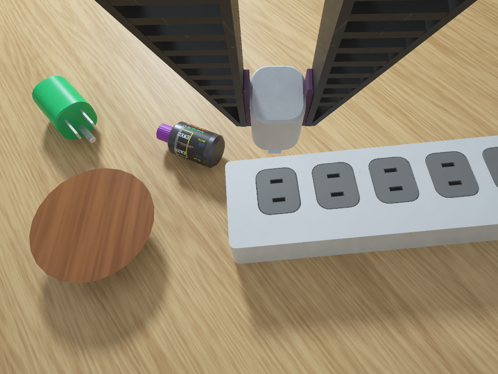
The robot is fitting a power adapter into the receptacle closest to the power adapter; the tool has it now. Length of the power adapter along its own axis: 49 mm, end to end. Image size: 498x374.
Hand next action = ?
Swing the power adapter's rear end 15 degrees away from the camera, pivoting on its tip. Roll it 5 degrees counterclockwise, as seen from its rear end. Shift the power adapter 1.7 mm right and 3.2 mm towards the camera. Then guide it straight in.
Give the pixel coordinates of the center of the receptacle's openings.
[277, 190]
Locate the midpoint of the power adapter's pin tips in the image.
[274, 140]
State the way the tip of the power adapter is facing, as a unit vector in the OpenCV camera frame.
[0.04, 0.25, 0.97]
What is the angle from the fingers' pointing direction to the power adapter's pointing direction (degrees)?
0 degrees
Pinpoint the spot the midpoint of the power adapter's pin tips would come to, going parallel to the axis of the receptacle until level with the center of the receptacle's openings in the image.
[274, 185]
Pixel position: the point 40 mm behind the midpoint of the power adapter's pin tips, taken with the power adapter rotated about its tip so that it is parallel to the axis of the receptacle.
[273, 81]
